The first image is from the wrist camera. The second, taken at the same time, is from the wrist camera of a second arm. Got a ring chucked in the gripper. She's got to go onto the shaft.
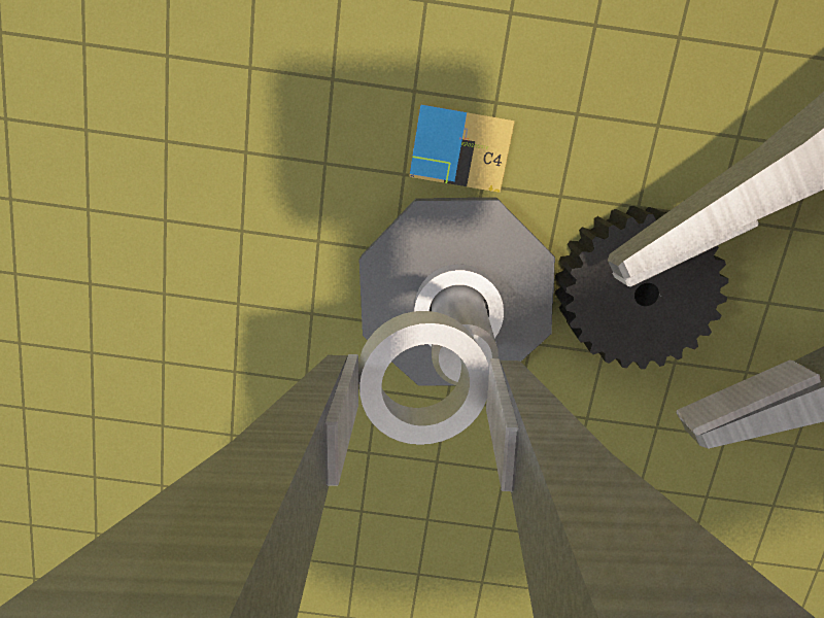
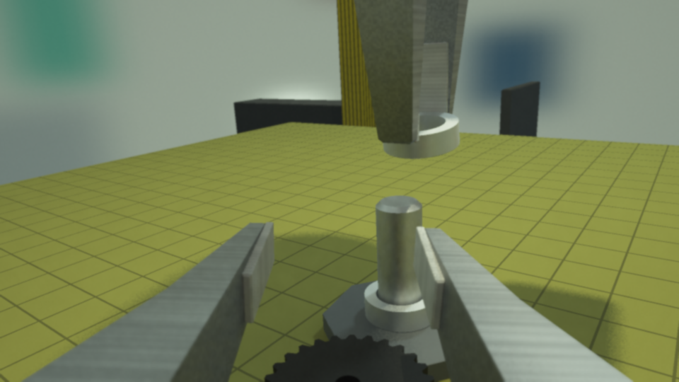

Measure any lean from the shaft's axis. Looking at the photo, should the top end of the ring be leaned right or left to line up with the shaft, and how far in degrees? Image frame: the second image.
Right, 4°
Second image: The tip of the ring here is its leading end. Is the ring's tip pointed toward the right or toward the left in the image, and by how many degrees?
Toward the right, 4°
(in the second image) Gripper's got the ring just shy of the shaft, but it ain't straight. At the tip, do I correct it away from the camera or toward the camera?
Toward
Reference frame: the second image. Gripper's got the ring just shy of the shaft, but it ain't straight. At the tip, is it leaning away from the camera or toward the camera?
Away
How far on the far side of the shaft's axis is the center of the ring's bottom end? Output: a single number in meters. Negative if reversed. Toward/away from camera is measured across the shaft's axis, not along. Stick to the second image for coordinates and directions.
0.010
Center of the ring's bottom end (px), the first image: (419, 369)
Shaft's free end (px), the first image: (465, 358)
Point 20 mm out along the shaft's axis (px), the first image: (469, 388)
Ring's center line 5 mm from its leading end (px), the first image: (423, 378)
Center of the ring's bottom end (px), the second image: (421, 145)
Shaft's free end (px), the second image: (398, 201)
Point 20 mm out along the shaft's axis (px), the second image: (397, 152)
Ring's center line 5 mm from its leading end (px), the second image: (420, 133)
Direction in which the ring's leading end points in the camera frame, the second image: [0.14, 0.90, 0.41]
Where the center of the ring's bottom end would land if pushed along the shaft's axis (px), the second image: (421, 193)
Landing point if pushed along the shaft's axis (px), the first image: (421, 340)
